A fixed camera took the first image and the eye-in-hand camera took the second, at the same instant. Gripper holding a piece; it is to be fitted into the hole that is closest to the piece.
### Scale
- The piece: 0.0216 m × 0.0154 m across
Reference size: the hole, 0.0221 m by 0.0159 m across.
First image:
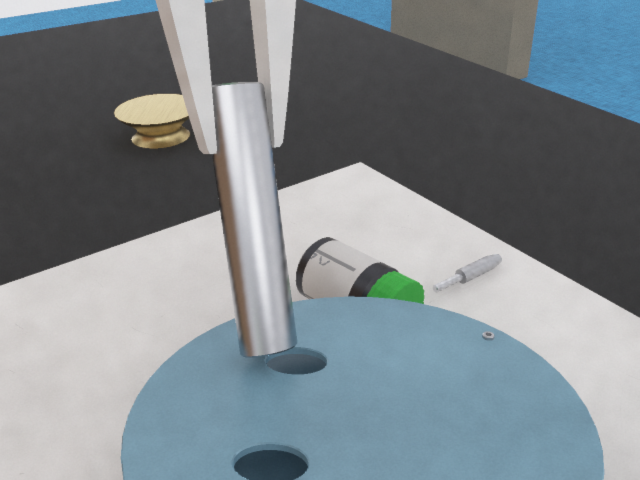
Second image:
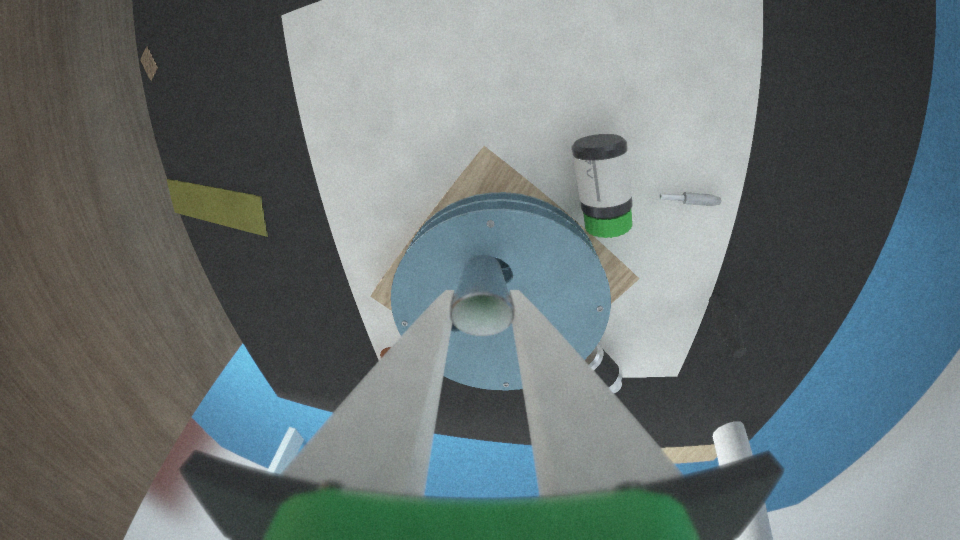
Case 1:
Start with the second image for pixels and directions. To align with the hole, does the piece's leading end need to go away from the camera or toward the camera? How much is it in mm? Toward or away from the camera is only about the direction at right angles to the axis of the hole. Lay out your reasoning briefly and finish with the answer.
The second image: tip at [482, 267], hole at [496, 271]
The first image: tip at [269, 349], hole at [296, 360]
Let g be the gap along the axis, d the offset away from the second image's camera, and s the offset to the right in the second image
s ≈ -8.6 mm
In the second image it looks -1.4 mm out along the axis: 0.5 g + 0.86 d + 0.03 s = -1.4
In the first image it looks 4.0 mm out along the axis: 0.82 g - 0.53 d + 0.23 s = 4.0
Solving: g = 4.7 mm, d = -4.0 mm
Answer: 4.0 mm away
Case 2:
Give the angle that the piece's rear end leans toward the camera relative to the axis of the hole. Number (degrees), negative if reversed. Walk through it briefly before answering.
If it were straight, the piece would be seen about 30° from end-on
It's seen about 10° from end-on
Its rear end leans 30 - 10 = 20° toward the camera, so its tip points away from the camera
Answer: 20
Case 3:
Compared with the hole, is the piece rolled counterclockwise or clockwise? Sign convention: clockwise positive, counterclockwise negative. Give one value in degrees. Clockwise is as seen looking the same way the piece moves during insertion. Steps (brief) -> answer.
Across its tip, its midline runs from [465, 267] to [499, 267]
Matched to the hole, that would run from [468, 257] to [495, 277]
So it's rolled about 39° counterclockwise
Answer: -39
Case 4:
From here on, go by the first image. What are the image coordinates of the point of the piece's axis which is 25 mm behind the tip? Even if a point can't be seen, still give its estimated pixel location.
[260, 280]
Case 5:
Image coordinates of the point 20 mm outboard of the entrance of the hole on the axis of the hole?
[295, 312]
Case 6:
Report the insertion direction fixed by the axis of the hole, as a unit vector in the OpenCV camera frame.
[0.01, 0.91, 0.42]
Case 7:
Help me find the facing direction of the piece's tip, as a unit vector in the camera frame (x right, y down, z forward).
[0.12, 0.99, 0.10]
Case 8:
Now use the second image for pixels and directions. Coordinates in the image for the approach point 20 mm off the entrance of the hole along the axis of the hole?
[494, 289]
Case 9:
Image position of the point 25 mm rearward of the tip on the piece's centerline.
[482, 275]
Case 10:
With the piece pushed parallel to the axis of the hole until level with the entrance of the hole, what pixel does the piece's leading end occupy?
[482, 263]
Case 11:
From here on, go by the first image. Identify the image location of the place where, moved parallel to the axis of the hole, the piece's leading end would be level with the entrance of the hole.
[269, 360]
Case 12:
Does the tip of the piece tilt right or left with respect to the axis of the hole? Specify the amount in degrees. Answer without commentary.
5° right
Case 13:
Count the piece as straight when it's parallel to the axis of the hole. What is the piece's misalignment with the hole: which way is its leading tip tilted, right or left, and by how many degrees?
Right, 5 degrees
